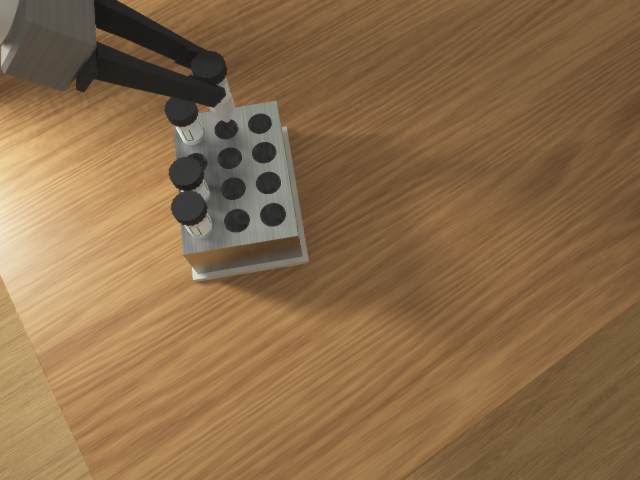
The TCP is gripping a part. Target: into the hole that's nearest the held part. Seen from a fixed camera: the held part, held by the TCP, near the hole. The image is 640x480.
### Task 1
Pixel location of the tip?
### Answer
x=226, y=119

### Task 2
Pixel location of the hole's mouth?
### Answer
x=226, y=129

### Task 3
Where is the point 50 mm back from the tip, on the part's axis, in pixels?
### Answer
x=215, y=86

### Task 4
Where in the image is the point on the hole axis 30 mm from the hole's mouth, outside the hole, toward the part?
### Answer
x=219, y=110

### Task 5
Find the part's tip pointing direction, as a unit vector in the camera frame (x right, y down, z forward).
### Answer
[0.04, 0.37, 0.93]

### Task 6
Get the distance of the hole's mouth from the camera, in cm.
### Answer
55.0 cm

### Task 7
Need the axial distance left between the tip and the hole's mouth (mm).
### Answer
8.9 mm

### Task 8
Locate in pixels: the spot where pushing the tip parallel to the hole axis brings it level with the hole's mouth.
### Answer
x=228, y=125

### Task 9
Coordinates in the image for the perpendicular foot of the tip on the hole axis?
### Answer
x=224, y=123

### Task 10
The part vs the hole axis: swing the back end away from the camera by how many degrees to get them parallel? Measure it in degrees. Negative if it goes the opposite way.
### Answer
0.0

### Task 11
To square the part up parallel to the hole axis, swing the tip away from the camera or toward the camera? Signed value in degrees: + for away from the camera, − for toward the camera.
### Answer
0.0

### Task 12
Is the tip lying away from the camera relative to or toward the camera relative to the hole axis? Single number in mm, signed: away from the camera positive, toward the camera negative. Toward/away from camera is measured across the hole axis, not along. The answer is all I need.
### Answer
3.4
